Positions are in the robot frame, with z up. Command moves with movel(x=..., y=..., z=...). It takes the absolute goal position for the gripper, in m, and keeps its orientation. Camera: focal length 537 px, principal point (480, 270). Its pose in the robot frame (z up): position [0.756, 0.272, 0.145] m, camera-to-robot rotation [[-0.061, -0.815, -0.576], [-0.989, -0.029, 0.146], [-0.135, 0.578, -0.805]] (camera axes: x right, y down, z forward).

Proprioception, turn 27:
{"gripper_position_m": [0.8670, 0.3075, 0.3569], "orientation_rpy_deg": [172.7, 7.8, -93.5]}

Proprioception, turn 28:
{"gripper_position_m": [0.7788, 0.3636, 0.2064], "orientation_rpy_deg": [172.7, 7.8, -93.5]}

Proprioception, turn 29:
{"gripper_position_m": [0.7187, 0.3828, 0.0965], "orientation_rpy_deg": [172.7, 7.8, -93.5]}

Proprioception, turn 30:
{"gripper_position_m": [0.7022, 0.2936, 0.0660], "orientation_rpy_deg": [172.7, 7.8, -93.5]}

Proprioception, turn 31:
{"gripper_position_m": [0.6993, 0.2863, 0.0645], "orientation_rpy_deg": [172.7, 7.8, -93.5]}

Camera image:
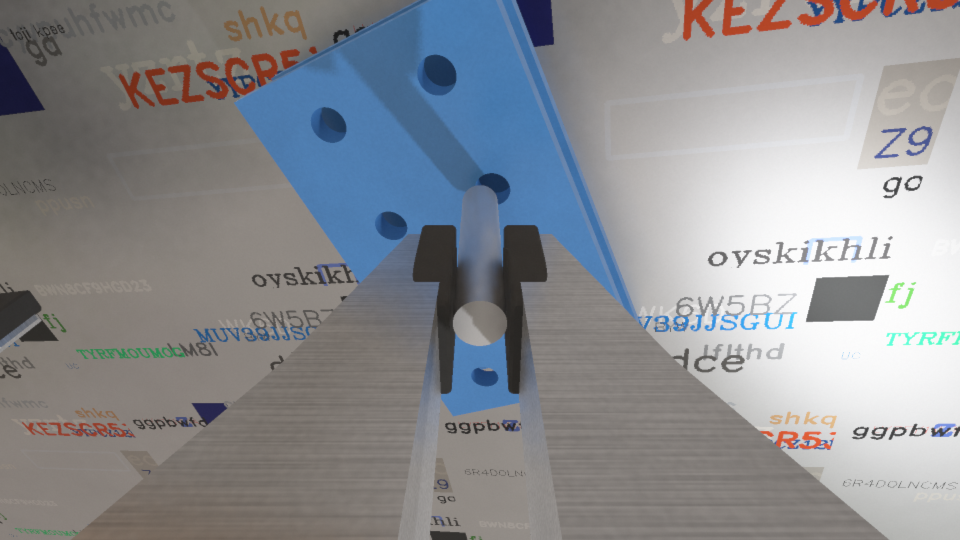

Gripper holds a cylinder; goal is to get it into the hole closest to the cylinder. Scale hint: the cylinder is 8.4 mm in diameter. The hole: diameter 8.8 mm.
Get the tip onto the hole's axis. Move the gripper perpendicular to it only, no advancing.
movel(x=0.7001, y=0.2838, z=0.0645)
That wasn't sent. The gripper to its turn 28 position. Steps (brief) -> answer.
Now at [0.6993, 0.2863, 0.0645]
Move by [0.0795, 0.0773, 0.1419]
x: 0.6993 + 0.0795 = 0.7788
y: 0.2863 + 0.0773 = 0.3636
z: 0.0645 + 0.1419 = 0.2064
Answer: movel(x=0.7788, y=0.3636, z=0.2064)
